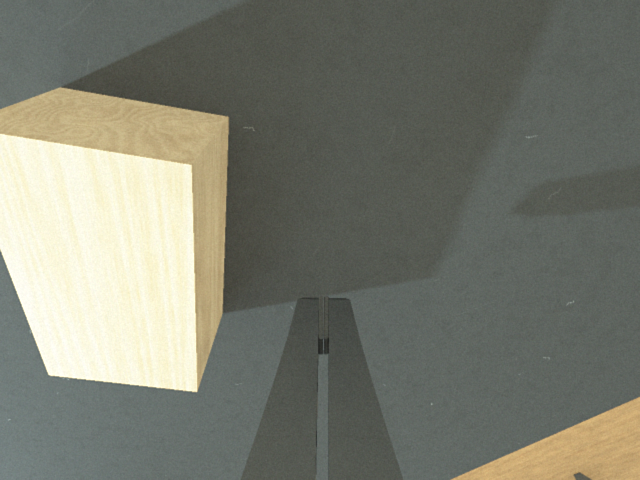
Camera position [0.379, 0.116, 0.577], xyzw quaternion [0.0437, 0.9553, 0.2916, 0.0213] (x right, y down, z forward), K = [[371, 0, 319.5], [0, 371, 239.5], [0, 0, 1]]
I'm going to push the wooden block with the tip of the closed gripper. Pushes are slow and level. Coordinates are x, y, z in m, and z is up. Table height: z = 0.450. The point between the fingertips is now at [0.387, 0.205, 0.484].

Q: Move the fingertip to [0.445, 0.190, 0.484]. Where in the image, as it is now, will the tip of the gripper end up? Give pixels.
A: [148, 282]

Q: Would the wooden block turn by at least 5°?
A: No
